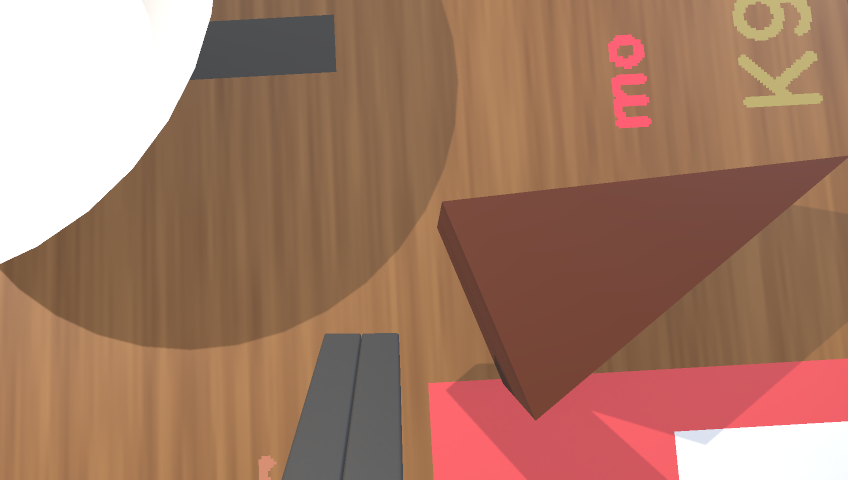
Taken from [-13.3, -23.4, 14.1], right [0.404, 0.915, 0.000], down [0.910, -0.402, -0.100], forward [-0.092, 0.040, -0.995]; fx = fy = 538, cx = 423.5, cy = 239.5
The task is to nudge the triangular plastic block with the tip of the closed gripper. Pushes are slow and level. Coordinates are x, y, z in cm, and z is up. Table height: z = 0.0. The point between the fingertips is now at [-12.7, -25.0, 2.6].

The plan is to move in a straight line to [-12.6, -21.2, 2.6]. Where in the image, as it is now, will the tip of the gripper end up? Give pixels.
[533, 285]

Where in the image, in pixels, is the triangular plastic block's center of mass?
[580, 262]

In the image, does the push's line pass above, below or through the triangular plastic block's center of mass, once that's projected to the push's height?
Through it

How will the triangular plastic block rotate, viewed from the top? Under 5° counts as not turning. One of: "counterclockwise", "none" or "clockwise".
none
